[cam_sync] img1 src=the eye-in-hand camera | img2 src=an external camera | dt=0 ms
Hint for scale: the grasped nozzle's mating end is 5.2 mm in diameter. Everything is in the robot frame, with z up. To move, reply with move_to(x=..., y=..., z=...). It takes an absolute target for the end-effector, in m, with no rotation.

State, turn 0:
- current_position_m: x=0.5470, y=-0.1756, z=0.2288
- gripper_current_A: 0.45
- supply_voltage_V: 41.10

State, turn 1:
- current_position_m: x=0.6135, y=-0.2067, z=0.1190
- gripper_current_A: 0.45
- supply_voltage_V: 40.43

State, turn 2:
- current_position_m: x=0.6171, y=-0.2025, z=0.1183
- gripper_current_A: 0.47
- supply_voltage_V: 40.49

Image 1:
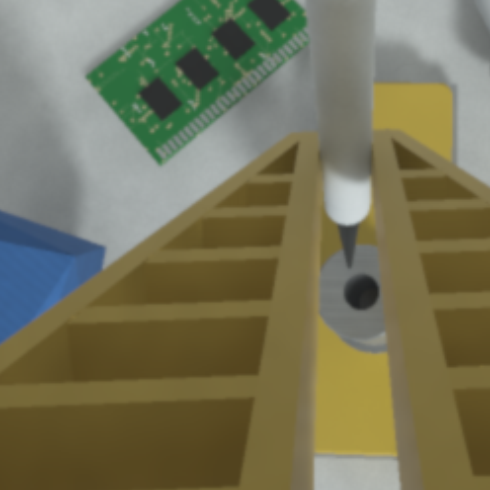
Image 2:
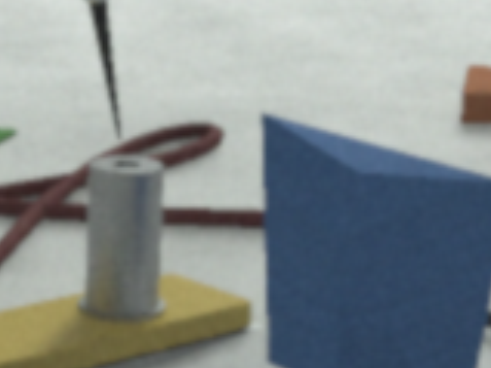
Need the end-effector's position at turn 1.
x=0.6135, y=-0.2067, z=0.1190
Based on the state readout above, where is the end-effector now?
x=0.6171, y=-0.2025, z=0.1183
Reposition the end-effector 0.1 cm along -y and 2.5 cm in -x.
move_to(x=0.5921, y=-0.2035, z=0.1183)
